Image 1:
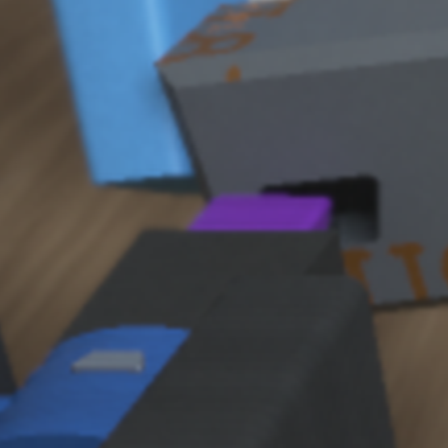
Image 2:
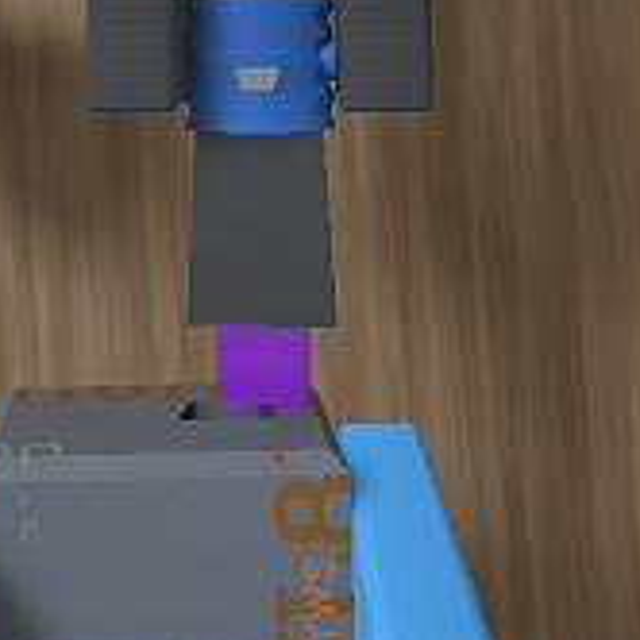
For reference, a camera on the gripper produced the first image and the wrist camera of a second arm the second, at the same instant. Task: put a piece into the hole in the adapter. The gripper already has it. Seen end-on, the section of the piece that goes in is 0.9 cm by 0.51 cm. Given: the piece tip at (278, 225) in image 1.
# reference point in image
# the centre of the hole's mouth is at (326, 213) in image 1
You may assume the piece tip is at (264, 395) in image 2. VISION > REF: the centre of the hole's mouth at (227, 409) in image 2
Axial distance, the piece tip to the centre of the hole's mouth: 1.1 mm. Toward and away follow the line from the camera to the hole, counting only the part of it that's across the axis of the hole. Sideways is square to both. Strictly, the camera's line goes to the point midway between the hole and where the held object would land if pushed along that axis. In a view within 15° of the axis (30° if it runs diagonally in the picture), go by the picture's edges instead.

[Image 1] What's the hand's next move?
Roll the piece 7° anticlockwise, as seen from its tail end. Move the piece 2.3 mm to the right and 2.7 mm nearer to the camera. Then push it straight in.
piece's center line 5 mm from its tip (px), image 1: (257, 251)
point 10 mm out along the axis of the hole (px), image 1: (286, 268)
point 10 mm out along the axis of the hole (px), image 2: (226, 301)
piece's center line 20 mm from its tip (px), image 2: (260, 182)
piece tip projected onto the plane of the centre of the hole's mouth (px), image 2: (264, 408)
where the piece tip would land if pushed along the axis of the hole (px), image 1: (282, 219)
